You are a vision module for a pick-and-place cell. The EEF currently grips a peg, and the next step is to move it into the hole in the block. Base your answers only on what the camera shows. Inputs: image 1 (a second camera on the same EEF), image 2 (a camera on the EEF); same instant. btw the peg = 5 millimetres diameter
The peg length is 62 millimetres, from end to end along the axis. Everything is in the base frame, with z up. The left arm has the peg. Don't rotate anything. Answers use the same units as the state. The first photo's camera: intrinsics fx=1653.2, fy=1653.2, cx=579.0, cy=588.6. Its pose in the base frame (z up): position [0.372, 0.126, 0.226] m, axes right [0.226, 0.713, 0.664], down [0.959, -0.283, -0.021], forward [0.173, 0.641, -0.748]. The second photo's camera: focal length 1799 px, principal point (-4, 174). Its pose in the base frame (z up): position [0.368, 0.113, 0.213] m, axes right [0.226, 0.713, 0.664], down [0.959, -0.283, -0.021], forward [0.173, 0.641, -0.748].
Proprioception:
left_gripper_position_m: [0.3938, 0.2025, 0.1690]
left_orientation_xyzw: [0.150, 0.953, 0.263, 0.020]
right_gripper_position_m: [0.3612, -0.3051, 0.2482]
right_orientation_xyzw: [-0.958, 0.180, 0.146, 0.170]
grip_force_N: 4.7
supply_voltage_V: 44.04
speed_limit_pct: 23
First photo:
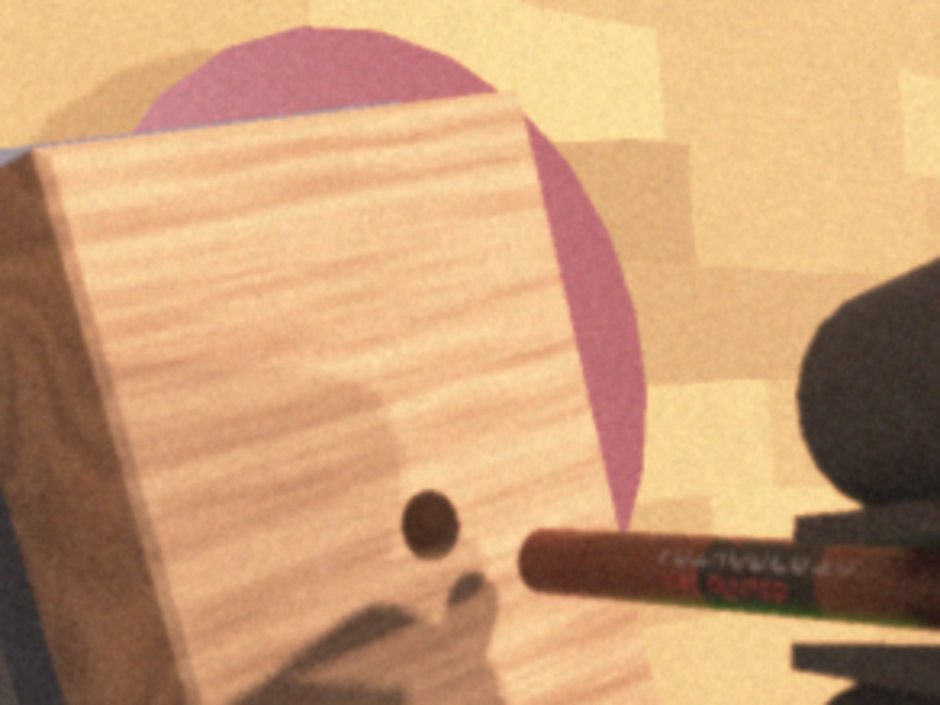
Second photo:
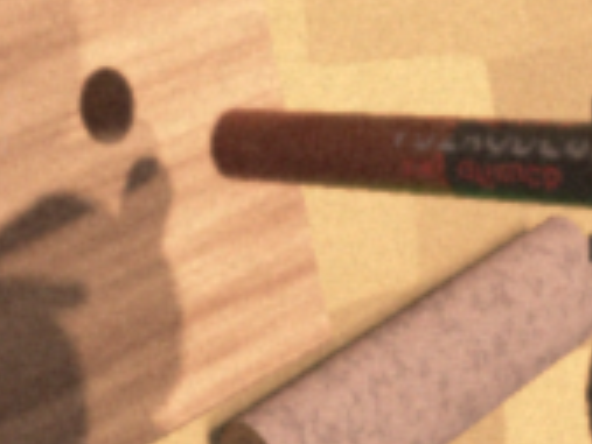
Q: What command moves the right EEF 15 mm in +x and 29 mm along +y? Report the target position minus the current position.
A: [0.0150, 0.0290, 0.0000]
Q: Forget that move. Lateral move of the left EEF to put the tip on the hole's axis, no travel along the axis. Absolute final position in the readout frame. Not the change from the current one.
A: [0.3897, 0.1984, 0.1690]
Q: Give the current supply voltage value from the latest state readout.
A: 44.04 V
